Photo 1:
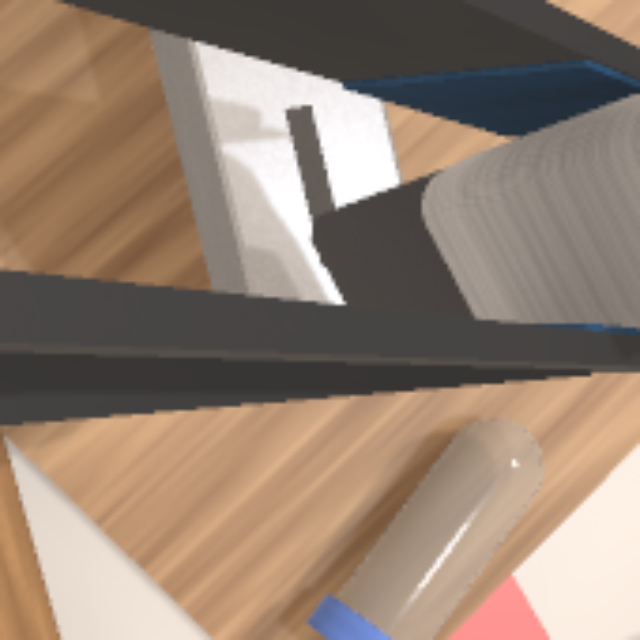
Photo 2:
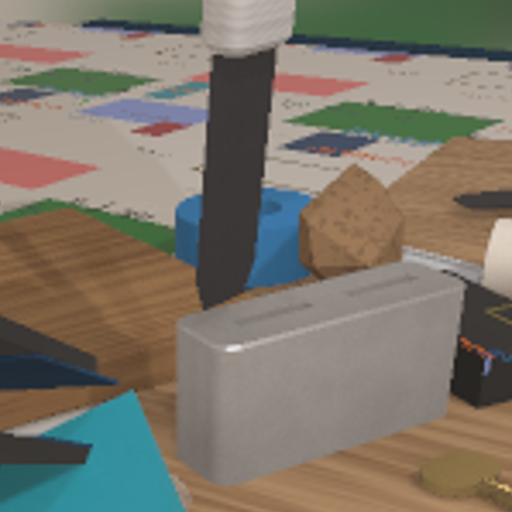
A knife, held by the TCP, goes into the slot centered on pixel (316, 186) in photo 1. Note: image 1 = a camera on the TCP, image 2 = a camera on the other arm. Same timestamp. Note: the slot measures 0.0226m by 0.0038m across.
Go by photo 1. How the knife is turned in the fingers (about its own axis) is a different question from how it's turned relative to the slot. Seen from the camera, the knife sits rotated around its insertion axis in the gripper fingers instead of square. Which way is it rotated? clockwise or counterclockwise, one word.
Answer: counterclockwise
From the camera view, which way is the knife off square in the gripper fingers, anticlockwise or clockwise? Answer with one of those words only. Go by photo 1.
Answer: anticlockwise
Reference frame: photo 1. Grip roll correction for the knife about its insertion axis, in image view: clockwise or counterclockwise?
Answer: clockwise
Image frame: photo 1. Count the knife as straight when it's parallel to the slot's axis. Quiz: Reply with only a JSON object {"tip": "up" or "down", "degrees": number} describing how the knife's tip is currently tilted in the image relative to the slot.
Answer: {"tip": "down", "degrees": 1.5}
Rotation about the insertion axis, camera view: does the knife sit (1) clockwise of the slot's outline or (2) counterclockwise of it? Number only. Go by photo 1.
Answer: 2
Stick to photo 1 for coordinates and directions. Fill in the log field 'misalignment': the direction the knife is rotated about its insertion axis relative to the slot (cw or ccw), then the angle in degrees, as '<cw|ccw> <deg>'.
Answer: ccw 16.0
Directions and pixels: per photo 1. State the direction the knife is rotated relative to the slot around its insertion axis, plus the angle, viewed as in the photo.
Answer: counterclockwise, 16.0°
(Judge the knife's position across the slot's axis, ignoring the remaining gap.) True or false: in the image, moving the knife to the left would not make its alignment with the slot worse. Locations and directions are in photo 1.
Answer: True
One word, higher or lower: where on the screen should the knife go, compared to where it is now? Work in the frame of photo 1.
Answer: higher
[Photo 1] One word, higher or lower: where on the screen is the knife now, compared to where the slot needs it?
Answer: lower
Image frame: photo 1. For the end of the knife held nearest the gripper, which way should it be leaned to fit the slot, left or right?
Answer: left
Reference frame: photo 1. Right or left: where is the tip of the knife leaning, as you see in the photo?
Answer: left
